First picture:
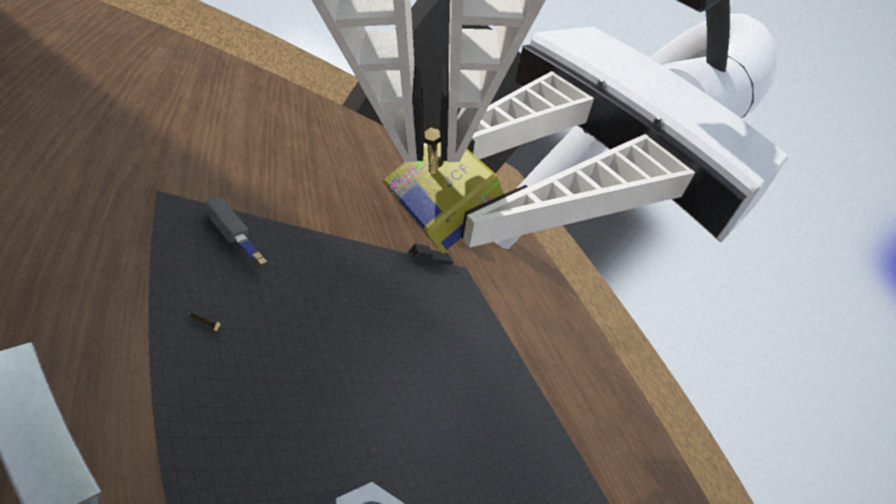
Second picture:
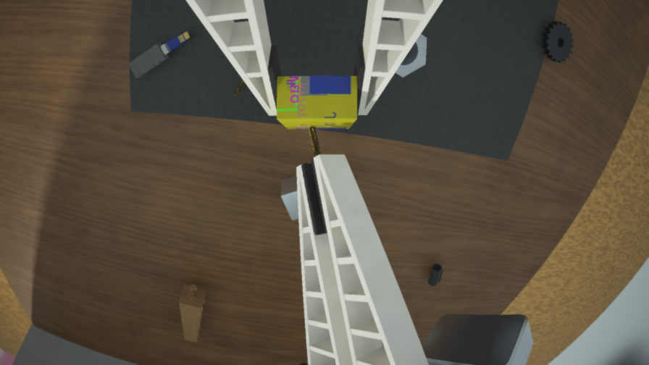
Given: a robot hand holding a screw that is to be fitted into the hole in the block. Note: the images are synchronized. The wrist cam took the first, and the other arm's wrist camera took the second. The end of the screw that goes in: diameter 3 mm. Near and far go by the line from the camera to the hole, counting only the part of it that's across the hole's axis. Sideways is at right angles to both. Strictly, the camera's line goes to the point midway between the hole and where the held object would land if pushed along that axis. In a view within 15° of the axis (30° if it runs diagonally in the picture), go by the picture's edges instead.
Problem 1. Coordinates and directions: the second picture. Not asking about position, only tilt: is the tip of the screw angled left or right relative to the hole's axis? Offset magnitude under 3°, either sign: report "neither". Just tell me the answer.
left

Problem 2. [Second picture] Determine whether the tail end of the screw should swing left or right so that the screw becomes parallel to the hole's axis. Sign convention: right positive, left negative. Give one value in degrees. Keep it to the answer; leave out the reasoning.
-11

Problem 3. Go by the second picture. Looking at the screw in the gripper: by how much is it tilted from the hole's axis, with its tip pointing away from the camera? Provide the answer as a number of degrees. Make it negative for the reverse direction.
14

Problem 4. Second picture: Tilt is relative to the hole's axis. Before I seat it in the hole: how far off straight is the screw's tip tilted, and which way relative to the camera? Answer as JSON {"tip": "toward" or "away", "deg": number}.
{"tip": "away", "deg": 14}

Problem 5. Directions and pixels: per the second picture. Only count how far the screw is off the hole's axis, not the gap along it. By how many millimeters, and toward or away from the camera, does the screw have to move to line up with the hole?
3 mm toward the camera.

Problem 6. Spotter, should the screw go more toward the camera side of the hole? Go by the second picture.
Yes
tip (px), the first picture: [433, 170]
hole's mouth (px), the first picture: [437, 162]
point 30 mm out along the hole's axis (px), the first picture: [403, 99]
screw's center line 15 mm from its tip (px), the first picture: [432, 141]
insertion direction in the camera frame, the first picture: [0.28, 0.39, 0.88]
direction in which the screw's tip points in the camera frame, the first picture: [-0.02, 0.39, 0.92]
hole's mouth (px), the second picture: [306, 124]
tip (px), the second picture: [311, 127]
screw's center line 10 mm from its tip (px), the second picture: [316, 151]
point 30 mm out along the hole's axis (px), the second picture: [306, 205]
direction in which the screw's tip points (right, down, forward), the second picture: [-0.20, -0.97, 0.15]
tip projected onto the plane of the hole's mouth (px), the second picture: [311, 125]
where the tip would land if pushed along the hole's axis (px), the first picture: [433, 171]
